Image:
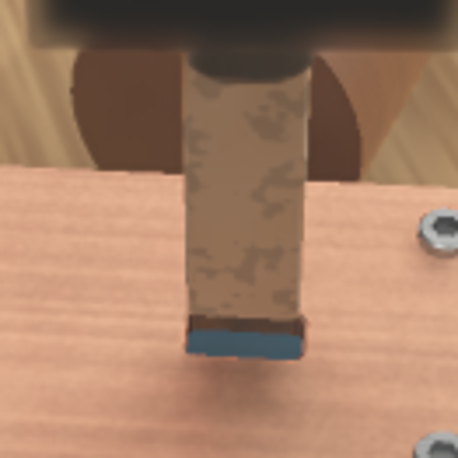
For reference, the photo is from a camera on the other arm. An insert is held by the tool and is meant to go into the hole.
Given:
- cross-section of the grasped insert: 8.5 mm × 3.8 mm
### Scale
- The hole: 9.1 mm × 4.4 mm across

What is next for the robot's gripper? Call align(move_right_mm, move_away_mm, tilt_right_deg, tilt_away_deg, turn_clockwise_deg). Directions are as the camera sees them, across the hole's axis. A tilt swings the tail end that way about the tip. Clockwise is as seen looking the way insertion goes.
align(0.1, -0.2, 0, 0, 0)
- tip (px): (244, 298)
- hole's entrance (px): (244, 333)
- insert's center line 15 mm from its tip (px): (245, 158)
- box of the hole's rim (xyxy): [183, 308, 304, 358]
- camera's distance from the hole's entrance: 16.2 cm
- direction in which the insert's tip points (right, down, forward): [0.03, 0.62, 0.78]
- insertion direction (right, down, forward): [0.03, 0.62, 0.78]
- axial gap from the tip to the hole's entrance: 3.8 mm
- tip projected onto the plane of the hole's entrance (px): (243, 330)
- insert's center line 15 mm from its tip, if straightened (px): (245, 158)
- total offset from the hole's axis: 0.2 mm
